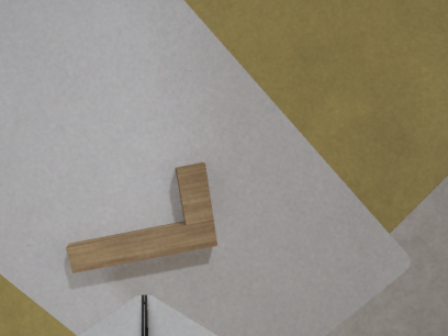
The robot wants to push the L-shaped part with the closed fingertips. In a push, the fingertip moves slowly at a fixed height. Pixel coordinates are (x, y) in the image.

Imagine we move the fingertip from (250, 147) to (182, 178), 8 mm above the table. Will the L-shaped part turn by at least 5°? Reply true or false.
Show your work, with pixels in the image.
In the image, it goes mostly left.
The center of mass is at (155, 231).
The push's line passes above the center of mass.
Pushing left, above the center of mass, turns it counterclockwise.
Answer: true
